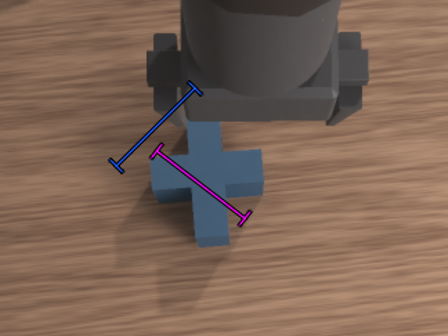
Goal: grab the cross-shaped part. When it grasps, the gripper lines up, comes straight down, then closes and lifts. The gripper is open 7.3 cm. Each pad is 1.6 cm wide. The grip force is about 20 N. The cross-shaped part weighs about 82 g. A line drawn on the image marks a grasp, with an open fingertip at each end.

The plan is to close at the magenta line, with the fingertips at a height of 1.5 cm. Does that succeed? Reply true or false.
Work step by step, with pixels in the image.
Open fingertips: (156, 151) and (244, 218)
Way in: clear.
The fingers overlap it by 1.7 cm from their tips.
Width at the pads: 6.3 cm
Once gripped, the pads press on it about 20° from head-on.
Weight: about 82 g
Center of mass: (208, 177), 0.8 cm horizontally from the middle of where it's gripped
The pads can hold that.
Answer: true
